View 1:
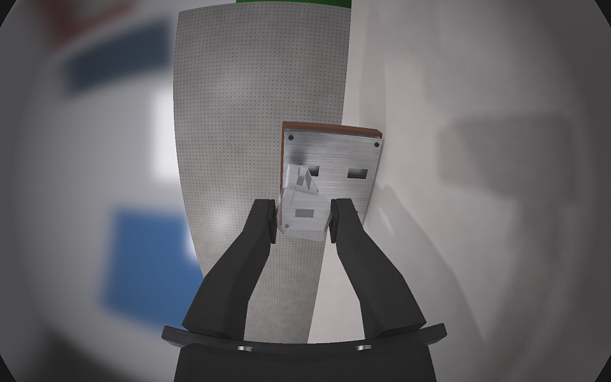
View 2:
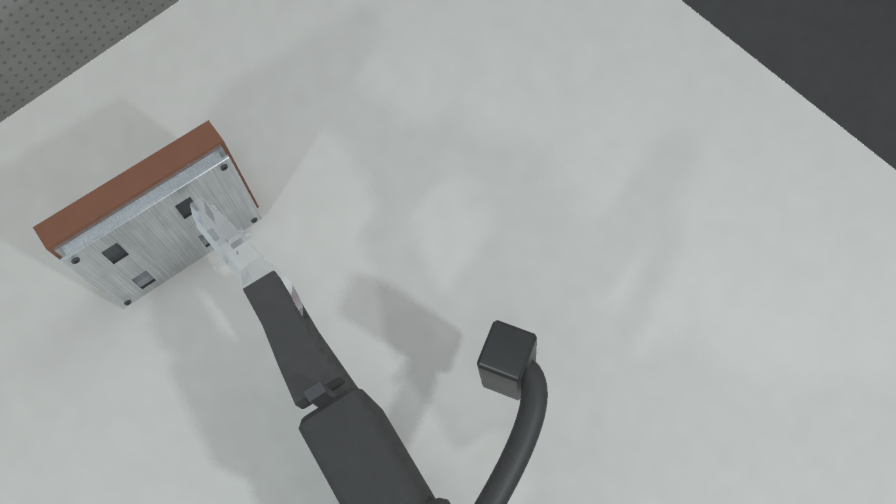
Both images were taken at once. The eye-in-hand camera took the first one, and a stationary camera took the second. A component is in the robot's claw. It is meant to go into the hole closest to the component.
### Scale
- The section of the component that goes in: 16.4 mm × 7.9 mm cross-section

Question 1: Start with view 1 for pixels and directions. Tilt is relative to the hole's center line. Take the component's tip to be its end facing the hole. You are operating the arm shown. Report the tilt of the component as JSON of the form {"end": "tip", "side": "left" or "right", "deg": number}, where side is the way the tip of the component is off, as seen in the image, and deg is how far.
{"end": "tip", "side": "left", "deg": 3}

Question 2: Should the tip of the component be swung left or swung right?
It should be swung right.

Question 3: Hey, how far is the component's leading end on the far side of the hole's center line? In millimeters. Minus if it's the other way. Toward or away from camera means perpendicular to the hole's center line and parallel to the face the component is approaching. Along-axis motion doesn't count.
-6

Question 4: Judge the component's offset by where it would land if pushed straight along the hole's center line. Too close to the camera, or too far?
Too close.

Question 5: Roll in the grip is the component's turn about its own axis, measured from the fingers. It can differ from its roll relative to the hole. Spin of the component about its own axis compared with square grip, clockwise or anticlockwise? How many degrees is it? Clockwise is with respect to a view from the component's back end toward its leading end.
Clockwise, 17°

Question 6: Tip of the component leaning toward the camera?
No

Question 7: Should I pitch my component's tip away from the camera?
No.

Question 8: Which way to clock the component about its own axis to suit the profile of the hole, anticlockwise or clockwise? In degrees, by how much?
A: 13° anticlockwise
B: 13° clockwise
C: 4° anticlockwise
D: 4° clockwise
A

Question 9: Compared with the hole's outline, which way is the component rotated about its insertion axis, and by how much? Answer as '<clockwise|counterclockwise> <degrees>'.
clockwise 13

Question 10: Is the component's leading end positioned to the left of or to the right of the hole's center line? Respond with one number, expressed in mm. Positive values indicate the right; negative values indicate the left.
-10

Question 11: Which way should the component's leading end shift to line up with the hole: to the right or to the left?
Right

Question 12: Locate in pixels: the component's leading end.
[296, 169]

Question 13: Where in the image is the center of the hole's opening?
[308, 170]

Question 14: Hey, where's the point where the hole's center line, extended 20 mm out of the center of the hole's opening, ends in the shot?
[309, 181]

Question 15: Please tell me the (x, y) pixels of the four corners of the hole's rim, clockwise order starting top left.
[298, 165], [319, 166], [318, 176], [297, 175]

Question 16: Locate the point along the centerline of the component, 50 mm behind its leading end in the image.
[300, 195]

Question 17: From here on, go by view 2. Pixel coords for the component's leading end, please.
[196, 207]

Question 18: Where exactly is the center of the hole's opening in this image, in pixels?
[187, 208]

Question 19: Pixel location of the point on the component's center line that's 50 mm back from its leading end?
[250, 267]

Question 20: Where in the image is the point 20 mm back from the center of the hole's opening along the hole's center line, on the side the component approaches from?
[204, 233]

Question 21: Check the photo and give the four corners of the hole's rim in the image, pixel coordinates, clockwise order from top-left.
[174, 206], [190, 196], [199, 209], [184, 219]

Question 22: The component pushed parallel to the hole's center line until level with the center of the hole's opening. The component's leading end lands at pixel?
[188, 195]

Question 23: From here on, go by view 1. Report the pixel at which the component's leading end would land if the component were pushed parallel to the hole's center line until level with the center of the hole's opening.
[296, 165]

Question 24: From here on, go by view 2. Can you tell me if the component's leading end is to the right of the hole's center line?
Yes

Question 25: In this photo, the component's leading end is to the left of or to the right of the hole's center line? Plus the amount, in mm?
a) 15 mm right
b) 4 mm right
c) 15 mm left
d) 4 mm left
b
